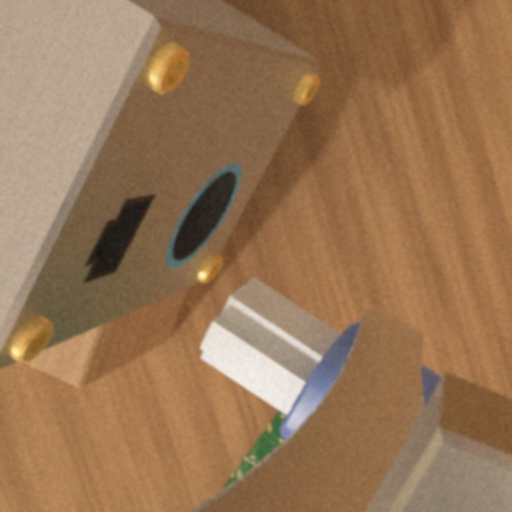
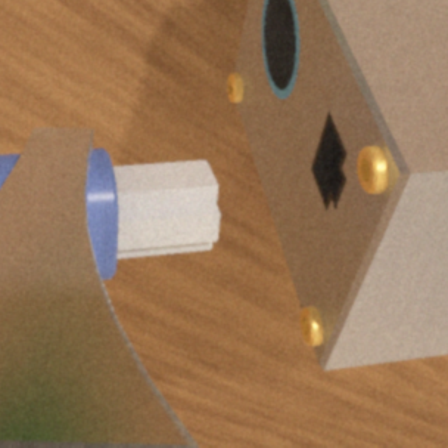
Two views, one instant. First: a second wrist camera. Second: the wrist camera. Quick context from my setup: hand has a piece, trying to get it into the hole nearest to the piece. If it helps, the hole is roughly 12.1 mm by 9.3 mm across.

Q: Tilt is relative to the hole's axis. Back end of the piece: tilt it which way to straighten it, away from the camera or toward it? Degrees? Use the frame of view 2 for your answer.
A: Away from the camera, 2°
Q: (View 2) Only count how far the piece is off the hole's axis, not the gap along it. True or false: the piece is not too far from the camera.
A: True
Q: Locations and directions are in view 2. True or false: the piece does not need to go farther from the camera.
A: False
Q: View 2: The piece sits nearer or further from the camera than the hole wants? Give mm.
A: Nearer, 3.3 mm.
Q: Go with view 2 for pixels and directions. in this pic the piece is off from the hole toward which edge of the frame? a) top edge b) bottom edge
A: b
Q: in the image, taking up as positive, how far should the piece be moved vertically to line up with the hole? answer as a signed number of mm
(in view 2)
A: +5.1 mm
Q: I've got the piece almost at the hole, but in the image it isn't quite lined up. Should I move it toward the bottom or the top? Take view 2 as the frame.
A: top
